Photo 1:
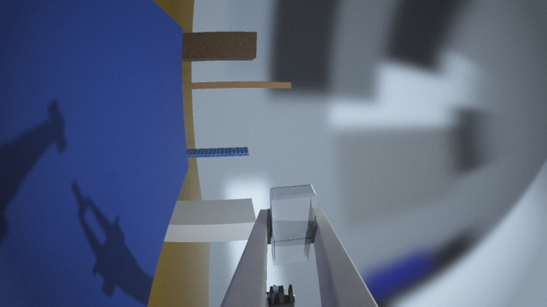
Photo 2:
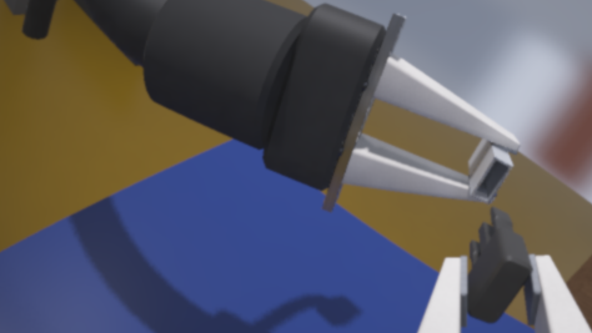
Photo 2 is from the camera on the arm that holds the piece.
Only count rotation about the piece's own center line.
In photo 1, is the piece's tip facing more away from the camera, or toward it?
toward
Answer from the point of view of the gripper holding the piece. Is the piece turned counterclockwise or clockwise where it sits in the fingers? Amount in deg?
29° clockwise
